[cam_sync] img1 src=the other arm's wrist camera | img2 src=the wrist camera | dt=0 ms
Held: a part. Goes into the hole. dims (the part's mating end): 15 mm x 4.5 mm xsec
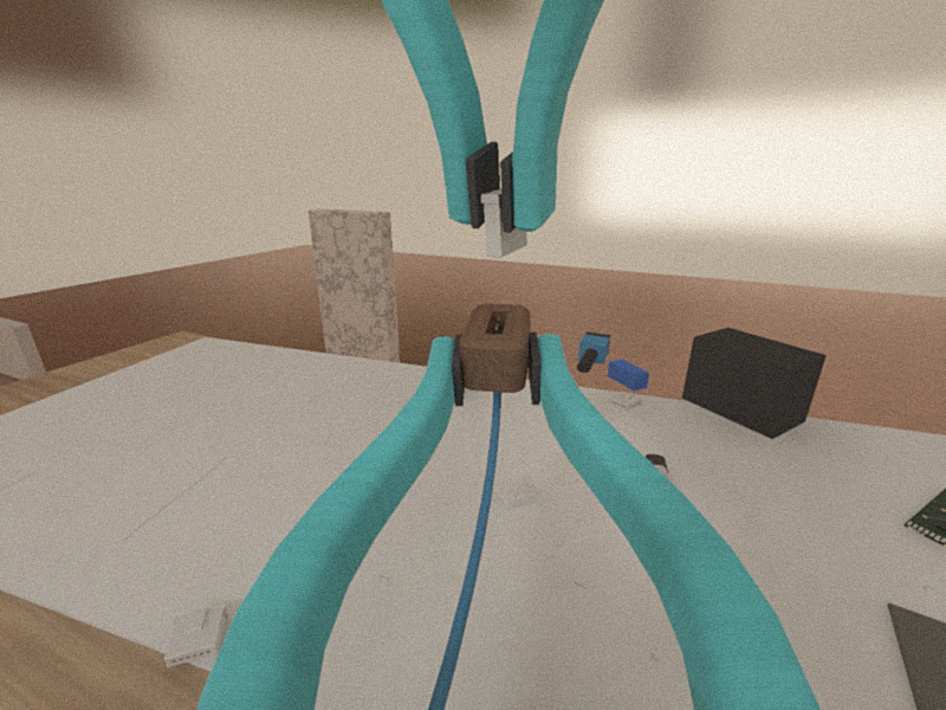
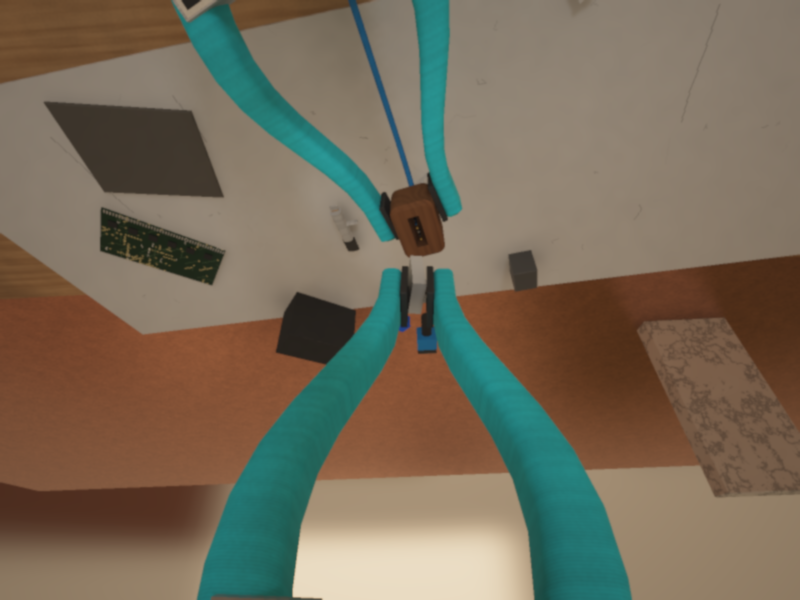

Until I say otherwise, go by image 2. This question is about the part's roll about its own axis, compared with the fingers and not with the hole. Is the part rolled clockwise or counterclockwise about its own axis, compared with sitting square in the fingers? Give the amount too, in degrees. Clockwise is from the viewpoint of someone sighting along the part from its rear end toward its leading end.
7° clockwise
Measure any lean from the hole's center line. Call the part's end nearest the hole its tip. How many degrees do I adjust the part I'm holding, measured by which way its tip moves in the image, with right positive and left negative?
3°
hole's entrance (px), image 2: x=418, y=232
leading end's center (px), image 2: x=413, y=269
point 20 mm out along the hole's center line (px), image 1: x=495, y=256
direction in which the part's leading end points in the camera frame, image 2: [-0.06, -0.74, 0.67]
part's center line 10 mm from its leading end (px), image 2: x=415, y=287
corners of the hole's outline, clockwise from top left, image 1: x=492, y=310, x=508, y=311, x=502, y=334, x=484, y=333
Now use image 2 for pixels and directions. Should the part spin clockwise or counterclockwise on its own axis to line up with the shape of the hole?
counterclockwise
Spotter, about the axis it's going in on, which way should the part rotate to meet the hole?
Counterclockwise
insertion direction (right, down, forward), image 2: [0.00, -0.69, 0.72]
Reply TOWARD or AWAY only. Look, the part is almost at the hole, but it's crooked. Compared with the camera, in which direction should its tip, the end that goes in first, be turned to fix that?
AWAY
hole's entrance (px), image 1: x=496, y=322
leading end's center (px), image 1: x=507, y=251
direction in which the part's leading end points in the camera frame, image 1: [0.06, 0.90, 0.43]
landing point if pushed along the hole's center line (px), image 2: x=413, y=239
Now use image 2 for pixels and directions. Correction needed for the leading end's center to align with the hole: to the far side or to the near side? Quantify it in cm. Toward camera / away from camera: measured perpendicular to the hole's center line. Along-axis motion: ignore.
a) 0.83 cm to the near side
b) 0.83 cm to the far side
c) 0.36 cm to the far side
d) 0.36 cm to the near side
d
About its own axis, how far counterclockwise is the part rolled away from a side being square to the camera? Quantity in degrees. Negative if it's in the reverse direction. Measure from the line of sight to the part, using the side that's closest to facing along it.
-11
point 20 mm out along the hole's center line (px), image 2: x=419, y=261
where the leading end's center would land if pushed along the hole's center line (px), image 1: x=508, y=318
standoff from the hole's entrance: 2.07 cm
